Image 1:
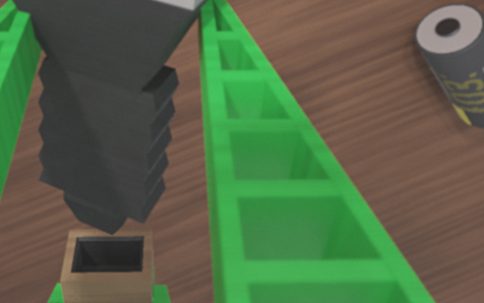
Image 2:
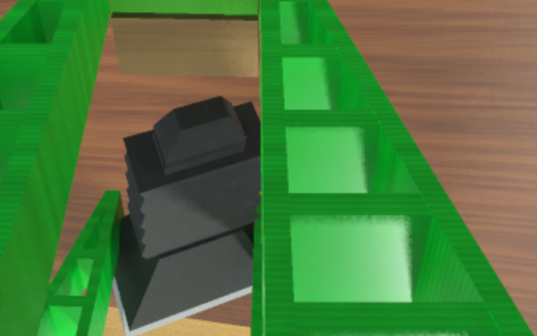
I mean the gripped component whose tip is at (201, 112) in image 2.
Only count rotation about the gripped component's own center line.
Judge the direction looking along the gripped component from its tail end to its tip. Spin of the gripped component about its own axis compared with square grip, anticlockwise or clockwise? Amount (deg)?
Clockwise, 23 deg
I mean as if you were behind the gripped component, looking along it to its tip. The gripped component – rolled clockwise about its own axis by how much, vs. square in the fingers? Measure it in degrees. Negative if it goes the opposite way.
23
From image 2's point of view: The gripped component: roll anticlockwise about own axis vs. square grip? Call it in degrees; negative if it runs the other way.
23
